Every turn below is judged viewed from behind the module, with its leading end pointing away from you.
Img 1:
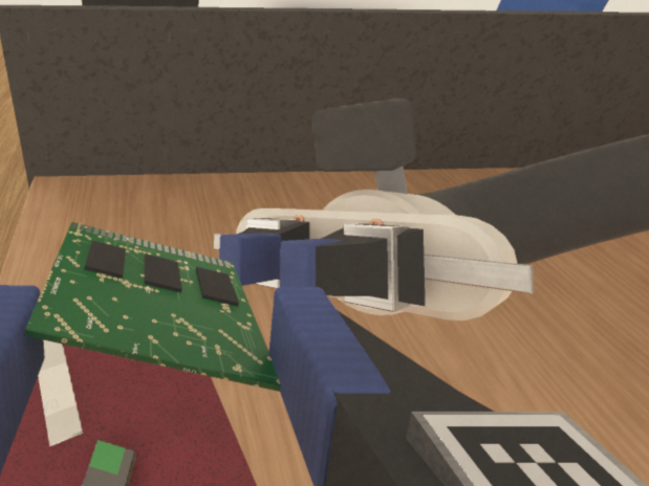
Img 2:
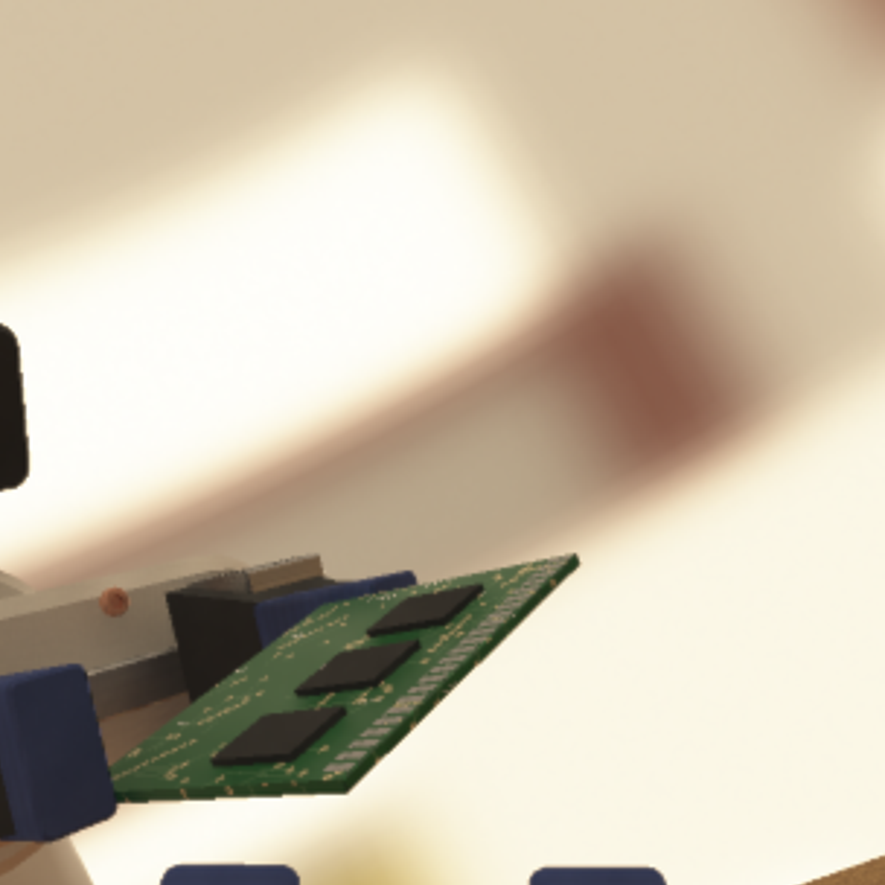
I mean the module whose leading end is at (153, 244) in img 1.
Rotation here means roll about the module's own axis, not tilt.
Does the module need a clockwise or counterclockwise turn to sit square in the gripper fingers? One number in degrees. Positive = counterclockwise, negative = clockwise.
16.1
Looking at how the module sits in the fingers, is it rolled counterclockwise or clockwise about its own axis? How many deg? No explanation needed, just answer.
16.1° clockwise
